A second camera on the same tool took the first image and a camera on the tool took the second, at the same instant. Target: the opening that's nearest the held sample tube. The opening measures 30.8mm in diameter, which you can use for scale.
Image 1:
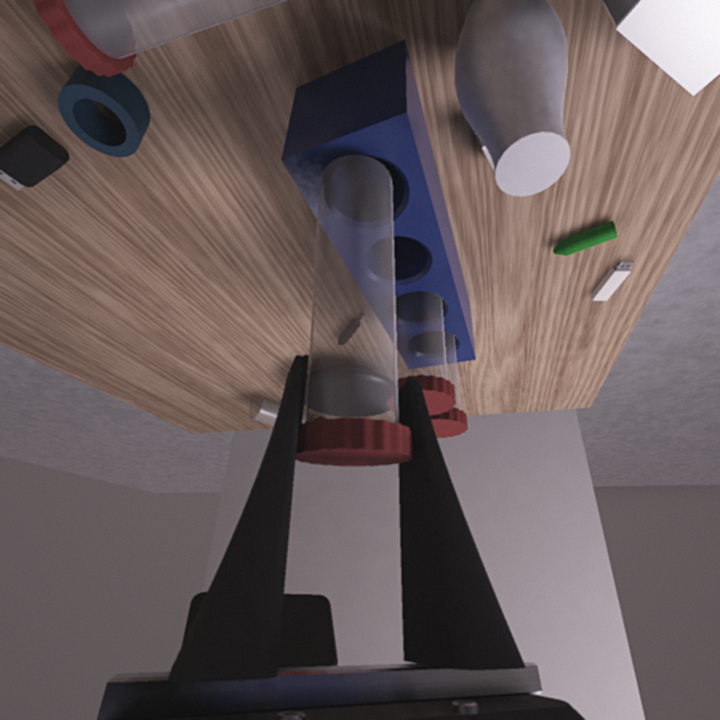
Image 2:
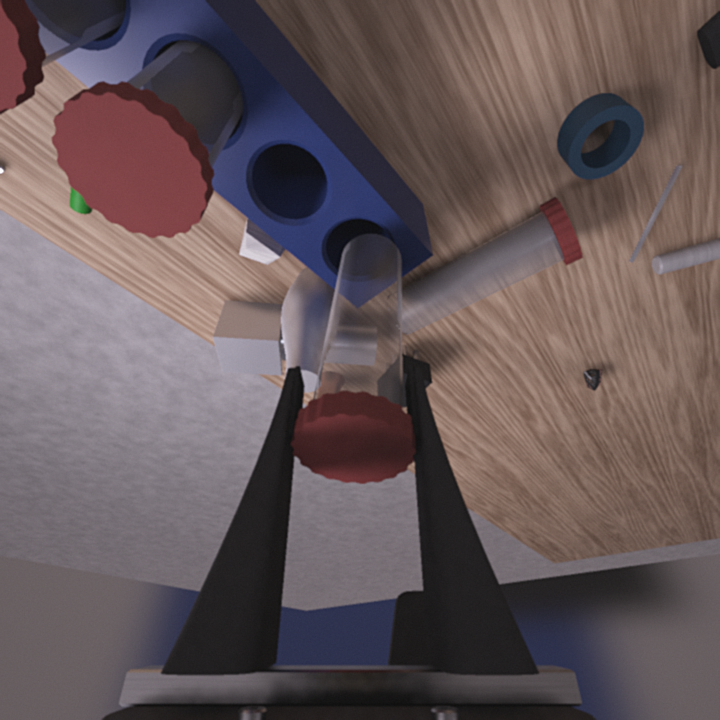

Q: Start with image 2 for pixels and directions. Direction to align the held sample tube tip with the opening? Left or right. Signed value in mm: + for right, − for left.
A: -6.0

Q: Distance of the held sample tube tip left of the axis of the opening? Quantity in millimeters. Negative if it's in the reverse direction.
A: -6.0

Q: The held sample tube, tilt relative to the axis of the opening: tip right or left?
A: Right

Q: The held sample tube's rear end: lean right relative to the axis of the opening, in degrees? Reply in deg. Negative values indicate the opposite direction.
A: -4

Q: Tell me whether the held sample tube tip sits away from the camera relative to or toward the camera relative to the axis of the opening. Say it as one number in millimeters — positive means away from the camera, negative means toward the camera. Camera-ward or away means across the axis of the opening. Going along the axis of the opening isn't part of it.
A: +4.3

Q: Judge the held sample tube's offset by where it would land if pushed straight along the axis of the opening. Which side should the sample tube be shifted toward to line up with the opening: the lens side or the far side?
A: the lens side

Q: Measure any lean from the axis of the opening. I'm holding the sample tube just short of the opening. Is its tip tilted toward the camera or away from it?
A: Away from the camera.

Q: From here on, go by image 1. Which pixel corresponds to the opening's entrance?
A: (366, 195)

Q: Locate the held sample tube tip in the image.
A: (355, 184)

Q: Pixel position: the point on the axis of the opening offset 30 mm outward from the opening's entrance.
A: (363, 250)

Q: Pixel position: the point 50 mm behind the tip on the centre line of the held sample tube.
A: (354, 294)

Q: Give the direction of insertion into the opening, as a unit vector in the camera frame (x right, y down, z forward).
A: [0.04, -0.89, 0.45]

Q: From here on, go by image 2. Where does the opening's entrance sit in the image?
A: (358, 251)

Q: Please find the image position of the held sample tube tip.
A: (371, 261)

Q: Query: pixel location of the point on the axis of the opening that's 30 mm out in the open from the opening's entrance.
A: (358, 292)

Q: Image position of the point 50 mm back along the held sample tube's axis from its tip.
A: (365, 328)

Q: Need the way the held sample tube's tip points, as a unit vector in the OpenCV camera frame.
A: [0.07, -0.71, 0.70]

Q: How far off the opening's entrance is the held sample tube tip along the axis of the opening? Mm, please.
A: 1.6 mm

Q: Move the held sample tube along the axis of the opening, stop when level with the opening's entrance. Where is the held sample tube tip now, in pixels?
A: (371, 259)

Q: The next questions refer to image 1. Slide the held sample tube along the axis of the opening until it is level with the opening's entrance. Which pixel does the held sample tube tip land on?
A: (356, 181)

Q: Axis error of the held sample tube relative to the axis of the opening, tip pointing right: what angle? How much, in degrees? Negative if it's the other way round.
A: -2

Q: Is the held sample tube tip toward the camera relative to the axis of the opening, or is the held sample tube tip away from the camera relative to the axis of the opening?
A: Toward

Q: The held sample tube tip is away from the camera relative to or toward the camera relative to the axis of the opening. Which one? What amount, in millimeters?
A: Toward, 5.8 mm
